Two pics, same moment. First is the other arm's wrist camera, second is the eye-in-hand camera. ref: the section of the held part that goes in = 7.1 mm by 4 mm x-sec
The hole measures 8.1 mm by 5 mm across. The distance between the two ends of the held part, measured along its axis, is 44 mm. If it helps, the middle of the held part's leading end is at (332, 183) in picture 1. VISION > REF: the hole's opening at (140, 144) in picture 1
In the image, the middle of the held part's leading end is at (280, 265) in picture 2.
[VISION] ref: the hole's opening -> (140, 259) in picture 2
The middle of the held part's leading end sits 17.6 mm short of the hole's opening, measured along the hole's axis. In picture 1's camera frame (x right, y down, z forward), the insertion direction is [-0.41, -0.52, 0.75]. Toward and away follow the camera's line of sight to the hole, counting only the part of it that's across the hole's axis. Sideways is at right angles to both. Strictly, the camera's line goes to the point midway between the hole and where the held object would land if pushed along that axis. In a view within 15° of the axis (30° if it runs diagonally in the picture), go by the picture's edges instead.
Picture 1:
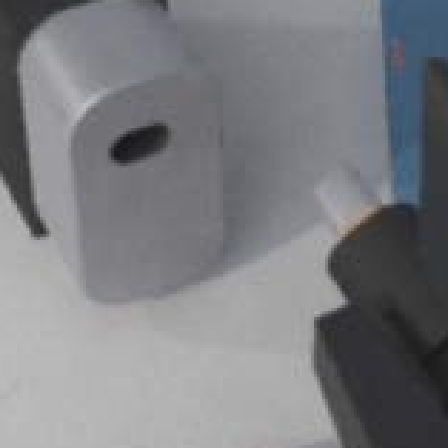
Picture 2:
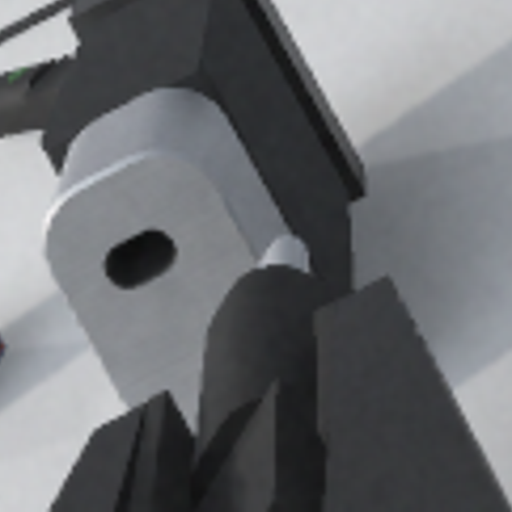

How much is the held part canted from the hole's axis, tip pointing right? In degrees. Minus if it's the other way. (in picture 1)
1
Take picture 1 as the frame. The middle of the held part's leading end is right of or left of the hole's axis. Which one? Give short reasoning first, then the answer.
Tip at (332, 183), hole at (140, 144)
Gap along the axis ≈ 17.6 mm
Pushed straight in, it lands at (268, 98)
Its miss has a component of 130.0 px right
Scale that way ≈ 7.63 px/mm
Offset = 130.0 / 7.63 = 17.0 mm
Answer: right
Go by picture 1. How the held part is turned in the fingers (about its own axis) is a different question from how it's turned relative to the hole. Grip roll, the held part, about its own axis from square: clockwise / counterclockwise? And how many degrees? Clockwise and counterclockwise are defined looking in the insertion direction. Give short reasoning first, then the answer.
Across its tip, its midline runs from (311, 200) to (354, 165)
Square in the fingers, that would run from (307, 191) to (357, 174)
So it's rolled about 31° counterclockwise
Answer: counterclockwise, 31 degrees
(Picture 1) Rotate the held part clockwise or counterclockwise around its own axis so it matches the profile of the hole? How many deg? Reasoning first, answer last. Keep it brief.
Across its tip, its midline runs from (311, 200) to (354, 165)
Matched to the hole, that would run from (307, 191) to (357, 174)
So it's rolled about 31° counterclockwise
Answer: clockwise, 31 degrees
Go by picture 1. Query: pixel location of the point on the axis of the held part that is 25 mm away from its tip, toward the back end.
(436, 328)
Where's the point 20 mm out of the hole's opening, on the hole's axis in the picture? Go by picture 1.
(207, 246)
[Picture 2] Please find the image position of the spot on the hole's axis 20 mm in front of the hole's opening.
(118, 366)
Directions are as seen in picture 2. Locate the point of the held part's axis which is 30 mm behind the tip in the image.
(275, 476)
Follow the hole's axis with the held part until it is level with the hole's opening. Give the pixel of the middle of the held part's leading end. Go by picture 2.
(283, 181)
